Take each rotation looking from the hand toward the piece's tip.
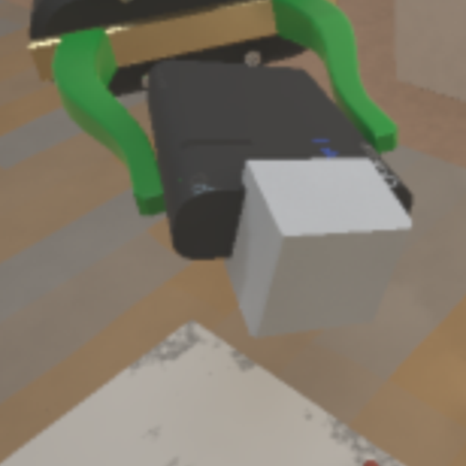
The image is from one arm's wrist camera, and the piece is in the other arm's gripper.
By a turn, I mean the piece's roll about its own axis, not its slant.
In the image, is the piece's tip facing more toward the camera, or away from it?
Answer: toward
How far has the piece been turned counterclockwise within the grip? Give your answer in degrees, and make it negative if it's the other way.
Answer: 18.5
